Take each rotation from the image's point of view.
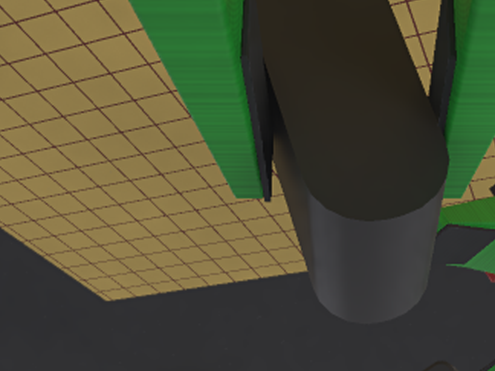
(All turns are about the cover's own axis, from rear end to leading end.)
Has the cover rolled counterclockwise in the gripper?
yes
